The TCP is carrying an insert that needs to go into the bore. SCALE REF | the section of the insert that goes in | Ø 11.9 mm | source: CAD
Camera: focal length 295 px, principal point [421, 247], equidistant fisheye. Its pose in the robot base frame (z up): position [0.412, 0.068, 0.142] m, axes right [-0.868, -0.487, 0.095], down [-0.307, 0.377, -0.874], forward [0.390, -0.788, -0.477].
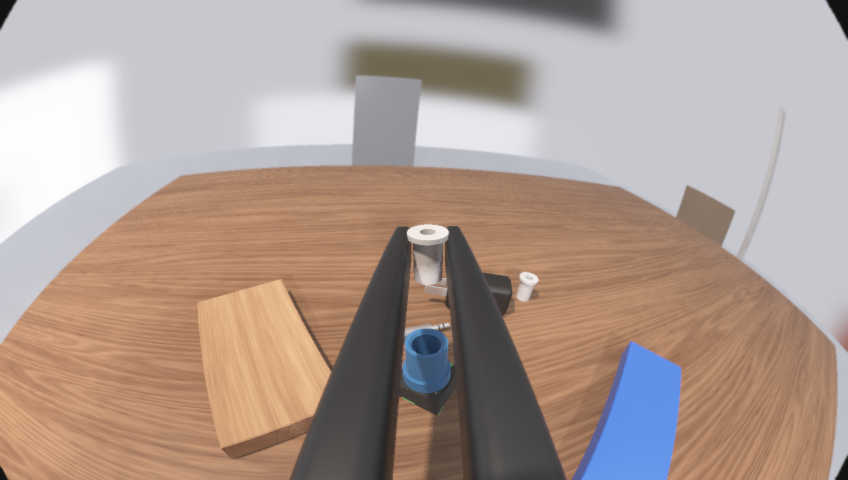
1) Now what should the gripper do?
It's lined up and straight, so push it straight in.
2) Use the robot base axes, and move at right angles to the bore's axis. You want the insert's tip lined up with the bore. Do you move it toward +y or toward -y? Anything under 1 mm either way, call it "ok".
ok
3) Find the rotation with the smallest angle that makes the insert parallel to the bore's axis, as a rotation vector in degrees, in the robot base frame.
[0, 0, 0]
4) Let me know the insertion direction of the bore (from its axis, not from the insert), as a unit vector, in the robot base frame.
[-0.13, 0.00, -0.99]
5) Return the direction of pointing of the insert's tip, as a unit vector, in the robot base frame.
[-0.13, 0.00, -0.99]
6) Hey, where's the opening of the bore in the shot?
[426, 342]
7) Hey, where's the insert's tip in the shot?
[428, 277]
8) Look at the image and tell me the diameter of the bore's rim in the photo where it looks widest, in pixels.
30 px
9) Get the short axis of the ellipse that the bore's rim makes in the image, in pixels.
20 px
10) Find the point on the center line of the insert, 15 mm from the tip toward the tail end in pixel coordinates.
[427, 244]
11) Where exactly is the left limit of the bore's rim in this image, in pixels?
[411, 342]
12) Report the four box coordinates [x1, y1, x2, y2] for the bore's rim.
[411, 332, 441, 352]
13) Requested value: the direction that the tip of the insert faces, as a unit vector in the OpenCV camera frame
[0.02, 0.91, 0.42]
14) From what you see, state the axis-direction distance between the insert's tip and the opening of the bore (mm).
37.6 mm
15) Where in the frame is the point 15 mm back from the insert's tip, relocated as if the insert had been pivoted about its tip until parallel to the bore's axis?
[428, 244]
